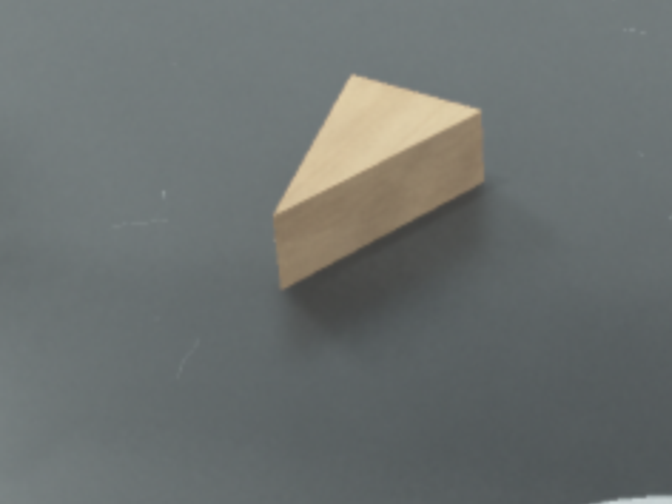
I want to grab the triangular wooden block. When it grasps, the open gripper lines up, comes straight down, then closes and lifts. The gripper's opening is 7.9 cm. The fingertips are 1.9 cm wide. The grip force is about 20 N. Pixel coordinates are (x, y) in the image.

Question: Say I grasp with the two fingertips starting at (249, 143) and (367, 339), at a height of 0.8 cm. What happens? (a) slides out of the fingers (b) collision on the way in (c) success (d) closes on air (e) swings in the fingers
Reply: c
